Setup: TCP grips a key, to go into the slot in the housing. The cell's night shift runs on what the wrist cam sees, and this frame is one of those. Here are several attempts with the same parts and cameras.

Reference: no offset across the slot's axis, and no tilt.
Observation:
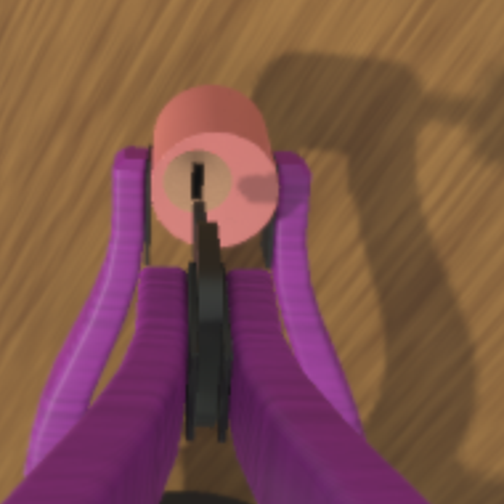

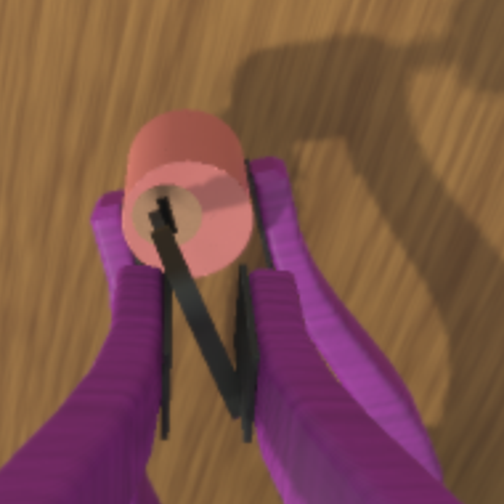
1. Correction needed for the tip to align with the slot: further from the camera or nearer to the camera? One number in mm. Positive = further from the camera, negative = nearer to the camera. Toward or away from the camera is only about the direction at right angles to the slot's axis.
+3

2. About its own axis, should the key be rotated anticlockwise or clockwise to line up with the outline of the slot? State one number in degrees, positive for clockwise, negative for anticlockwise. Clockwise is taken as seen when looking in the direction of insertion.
+7.5

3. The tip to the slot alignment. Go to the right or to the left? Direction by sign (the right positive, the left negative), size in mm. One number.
+2

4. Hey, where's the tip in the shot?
(155, 216)

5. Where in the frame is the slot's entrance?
(167, 216)

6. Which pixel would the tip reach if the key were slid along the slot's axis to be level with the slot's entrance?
(155, 203)

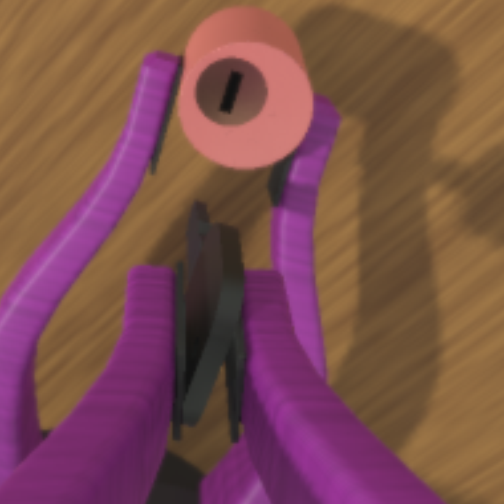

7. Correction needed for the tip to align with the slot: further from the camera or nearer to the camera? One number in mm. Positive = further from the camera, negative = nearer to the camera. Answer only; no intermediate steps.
-20

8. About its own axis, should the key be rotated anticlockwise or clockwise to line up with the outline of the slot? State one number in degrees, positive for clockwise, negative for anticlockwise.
-1.8

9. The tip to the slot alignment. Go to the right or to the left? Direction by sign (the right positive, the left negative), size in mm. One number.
+6

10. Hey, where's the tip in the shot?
(198, 206)

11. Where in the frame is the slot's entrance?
(231, 92)

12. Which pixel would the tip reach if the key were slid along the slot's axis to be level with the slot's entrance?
(199, 182)

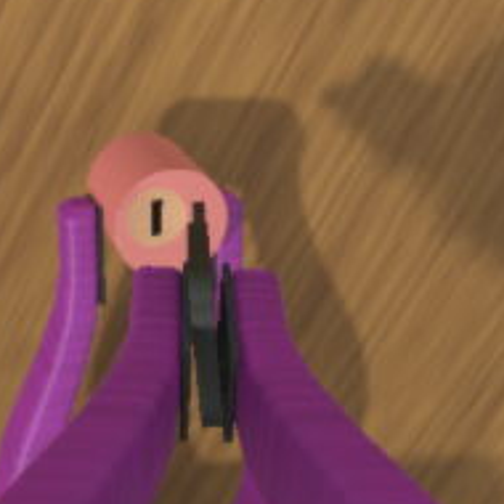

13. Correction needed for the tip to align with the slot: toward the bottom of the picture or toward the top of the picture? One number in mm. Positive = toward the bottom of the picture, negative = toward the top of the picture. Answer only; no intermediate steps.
+12

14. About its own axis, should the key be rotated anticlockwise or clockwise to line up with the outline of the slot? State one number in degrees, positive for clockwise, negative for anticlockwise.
+7.3

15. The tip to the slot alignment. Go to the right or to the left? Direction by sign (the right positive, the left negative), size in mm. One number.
-1

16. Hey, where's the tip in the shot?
(199, 206)

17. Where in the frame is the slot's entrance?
(156, 217)

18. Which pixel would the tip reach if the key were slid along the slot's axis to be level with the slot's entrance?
(162, 165)

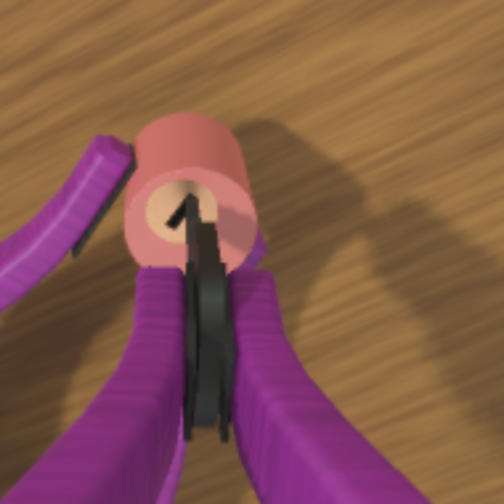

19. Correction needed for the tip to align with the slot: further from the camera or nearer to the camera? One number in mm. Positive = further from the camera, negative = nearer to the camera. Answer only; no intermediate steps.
+3

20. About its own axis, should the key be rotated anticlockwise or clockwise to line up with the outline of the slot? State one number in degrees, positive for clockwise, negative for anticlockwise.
+32.1

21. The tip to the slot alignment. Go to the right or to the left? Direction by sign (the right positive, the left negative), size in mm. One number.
-2

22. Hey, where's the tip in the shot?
(191, 203)

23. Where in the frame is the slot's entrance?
(181, 211)

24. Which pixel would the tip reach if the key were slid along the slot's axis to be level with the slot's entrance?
(190, 198)

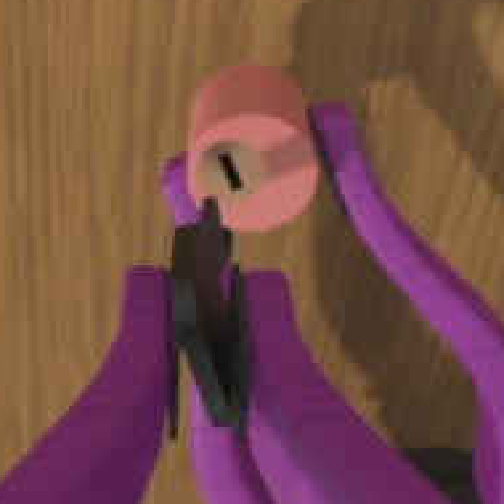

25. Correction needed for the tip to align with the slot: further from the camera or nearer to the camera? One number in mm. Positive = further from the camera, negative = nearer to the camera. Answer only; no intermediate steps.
-2

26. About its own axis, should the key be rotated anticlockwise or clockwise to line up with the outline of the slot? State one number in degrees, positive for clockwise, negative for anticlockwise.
-5.7

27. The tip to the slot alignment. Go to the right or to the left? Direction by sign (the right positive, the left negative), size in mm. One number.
+4

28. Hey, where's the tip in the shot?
(211, 202)

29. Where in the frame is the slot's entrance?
(230, 171)

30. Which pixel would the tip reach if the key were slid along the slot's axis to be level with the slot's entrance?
(211, 178)

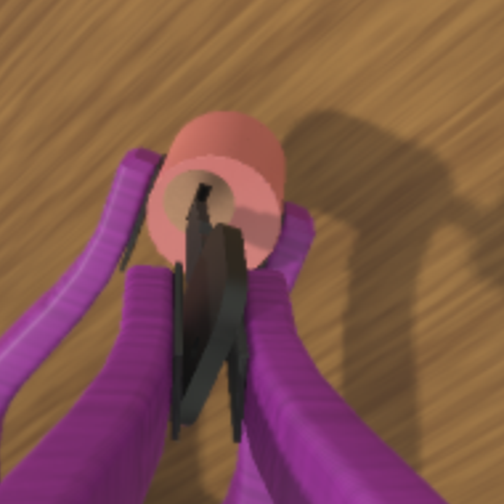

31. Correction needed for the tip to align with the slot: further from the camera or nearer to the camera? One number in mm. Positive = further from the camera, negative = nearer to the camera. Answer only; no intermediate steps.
0

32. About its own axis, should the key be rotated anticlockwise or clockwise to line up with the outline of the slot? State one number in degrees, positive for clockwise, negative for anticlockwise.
-0.9

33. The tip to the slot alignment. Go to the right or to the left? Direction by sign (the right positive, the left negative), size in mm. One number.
0

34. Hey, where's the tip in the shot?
(198, 206)

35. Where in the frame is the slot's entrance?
(198, 203)

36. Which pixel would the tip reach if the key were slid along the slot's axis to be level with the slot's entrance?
(199, 203)

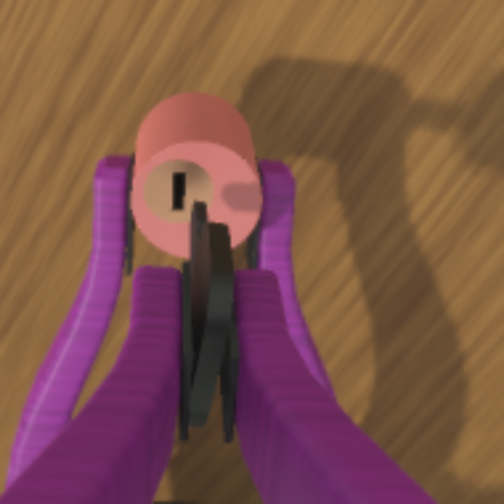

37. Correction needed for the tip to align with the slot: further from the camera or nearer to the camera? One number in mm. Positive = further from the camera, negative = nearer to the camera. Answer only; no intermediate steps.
0

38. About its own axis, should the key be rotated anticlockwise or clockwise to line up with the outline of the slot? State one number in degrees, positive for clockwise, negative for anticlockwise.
-7.6

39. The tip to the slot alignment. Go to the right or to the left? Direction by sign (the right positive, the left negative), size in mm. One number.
-4

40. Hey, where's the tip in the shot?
(198, 206)

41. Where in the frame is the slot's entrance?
(178, 191)

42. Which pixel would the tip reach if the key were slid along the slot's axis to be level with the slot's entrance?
(197, 190)
